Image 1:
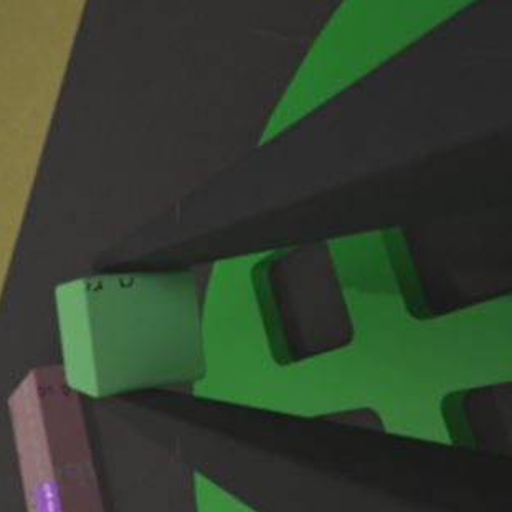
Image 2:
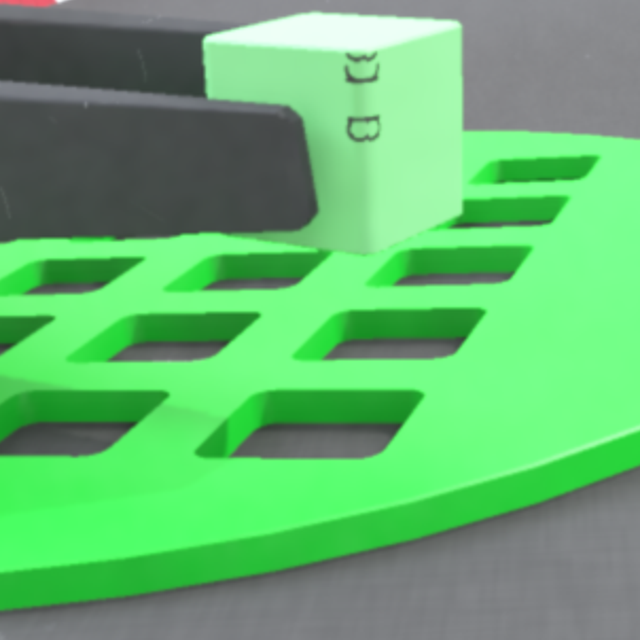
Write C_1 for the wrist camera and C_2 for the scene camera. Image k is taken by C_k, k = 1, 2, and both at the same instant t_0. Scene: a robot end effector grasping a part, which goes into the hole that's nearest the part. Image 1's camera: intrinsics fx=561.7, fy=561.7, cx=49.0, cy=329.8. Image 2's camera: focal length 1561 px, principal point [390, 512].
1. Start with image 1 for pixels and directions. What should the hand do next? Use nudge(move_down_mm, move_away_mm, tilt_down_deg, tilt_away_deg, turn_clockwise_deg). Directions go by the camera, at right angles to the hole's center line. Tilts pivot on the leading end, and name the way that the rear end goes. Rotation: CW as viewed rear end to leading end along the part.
nudge(-2.2, -7.9, -1, -5, -15)
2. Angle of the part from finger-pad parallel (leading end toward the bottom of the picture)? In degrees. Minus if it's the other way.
-7.4
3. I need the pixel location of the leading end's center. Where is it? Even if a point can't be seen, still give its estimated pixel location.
[176, 323]
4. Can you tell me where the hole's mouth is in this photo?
[296, 300]
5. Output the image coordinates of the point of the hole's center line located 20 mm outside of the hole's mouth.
[228, 308]
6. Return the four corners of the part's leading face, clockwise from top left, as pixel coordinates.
[149, 276], [194, 267], [207, 378], [161, 370]
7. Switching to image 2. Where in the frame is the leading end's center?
[341, 224]
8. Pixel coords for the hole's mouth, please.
[312, 422]
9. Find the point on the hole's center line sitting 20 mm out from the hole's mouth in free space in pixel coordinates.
[295, 294]
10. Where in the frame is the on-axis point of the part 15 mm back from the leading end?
[337, 117]
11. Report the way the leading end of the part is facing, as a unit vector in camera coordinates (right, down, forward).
[0.02, 0.91, 0.42]
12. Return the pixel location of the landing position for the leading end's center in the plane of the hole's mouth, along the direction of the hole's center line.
[364, 421]
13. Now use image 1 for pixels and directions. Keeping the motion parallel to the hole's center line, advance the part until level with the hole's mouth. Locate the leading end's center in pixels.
[276, 311]
